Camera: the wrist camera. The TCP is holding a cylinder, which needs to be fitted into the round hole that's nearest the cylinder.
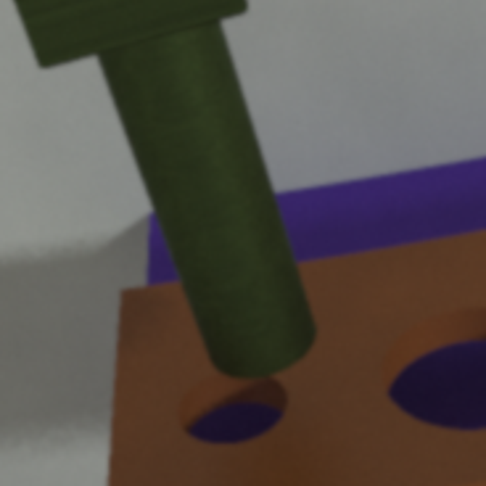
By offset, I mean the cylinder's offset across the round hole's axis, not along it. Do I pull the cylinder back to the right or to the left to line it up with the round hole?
left

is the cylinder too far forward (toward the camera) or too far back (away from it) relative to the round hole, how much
too far forward, 1.6 mm

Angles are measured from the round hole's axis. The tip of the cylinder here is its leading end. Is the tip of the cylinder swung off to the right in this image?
Yes.
